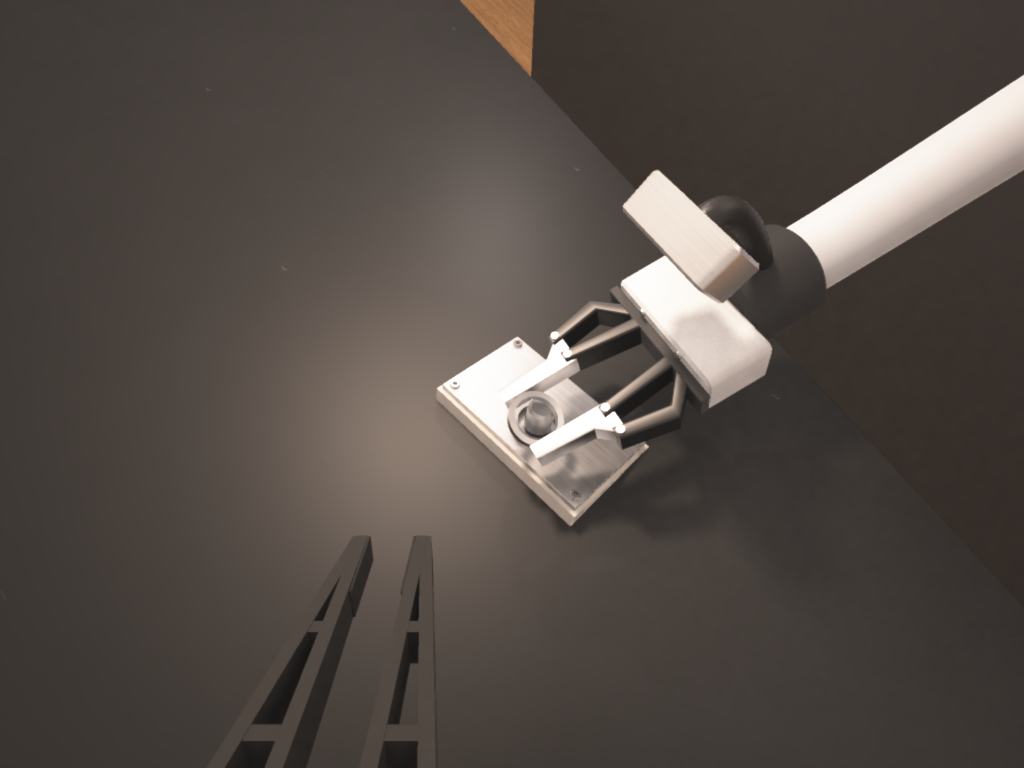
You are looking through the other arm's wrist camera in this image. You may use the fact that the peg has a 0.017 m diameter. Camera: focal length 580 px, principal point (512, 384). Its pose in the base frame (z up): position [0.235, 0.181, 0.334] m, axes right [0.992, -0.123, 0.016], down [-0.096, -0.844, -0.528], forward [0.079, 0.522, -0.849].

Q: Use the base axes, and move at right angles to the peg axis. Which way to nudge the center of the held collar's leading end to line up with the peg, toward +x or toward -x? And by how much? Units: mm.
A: +x, 9 mm
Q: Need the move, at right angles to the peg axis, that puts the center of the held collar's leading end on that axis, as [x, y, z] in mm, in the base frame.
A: [8.5, 14.1, -2.8]
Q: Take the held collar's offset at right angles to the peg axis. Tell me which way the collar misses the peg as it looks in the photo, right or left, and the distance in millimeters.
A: Left, 3 millimeters
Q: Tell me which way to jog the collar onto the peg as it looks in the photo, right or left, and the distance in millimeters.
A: Right, 3 millimeters
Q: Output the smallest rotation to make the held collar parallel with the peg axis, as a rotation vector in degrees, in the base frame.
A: [-18, -6, 3]
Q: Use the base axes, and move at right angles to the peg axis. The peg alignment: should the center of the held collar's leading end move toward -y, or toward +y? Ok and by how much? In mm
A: +y, 14 mm
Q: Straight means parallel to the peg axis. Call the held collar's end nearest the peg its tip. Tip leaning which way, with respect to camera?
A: Away from the camera.
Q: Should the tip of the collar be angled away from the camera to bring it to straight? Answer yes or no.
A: no
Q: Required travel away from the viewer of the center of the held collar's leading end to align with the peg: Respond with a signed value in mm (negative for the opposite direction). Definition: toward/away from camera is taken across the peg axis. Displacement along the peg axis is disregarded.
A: 17
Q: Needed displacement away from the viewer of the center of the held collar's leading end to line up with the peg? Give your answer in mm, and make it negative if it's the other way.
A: 17
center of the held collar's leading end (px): (534, 420)
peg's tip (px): (542, 407)
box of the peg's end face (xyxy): [532, 398, 553, 415]
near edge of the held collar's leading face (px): (524, 445)
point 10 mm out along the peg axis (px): (545, 396)
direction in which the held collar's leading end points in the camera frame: [-0.27, 0.35, 0.89]
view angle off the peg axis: 38.4°
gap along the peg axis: 7 mm
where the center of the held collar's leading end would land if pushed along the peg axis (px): (532, 427)
